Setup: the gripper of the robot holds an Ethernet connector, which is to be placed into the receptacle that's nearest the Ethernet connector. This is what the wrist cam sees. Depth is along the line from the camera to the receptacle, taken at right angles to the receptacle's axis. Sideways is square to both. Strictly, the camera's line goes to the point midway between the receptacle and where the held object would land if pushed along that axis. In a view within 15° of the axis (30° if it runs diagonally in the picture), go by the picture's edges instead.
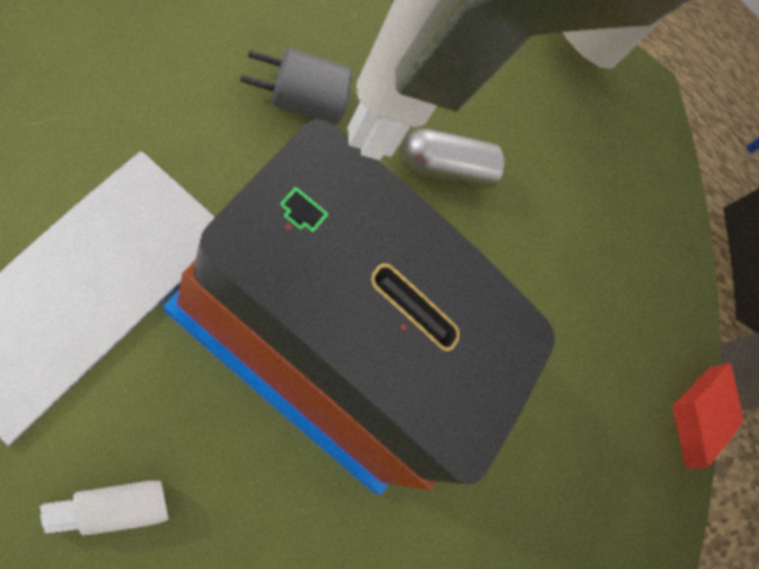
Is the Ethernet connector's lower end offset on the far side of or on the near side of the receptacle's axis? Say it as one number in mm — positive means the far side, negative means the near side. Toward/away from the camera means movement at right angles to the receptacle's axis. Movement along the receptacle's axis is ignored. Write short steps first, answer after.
Tip at x=369, y=142, receptacle at x=304, y=209
Gap along the axis ≈ 38.9 mm
Pushed straight in, it lands at x=325, y=205
Its miss has a component of 14.9 px to the far side
Scale that way ≈ 2.69 px/mm
Offset = 14.9 / 2.69 = 5.5 mm
Final answer: 5.5
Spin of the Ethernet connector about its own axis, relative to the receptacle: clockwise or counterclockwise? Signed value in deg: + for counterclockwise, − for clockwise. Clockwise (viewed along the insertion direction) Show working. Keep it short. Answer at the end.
Across its tip, its midline runs from x=348, y=136 to x=389, y=147
Matched to the receptacle, that would run from x=351, y=129 to x=387, y=155
So it's rolled about 31° counterclockwise
Final answer: 31
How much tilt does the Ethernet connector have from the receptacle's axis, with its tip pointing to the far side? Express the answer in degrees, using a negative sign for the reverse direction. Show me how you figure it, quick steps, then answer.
If it were straight, the Ethernet connector would be seen about 40° from end-on
It's seen about 49° from end-on
Its rear end leans 49 - 40 = 9° to the far side, so its tip points to the near side
Final answer: -9
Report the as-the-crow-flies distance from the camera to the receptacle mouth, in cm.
16.7 cm
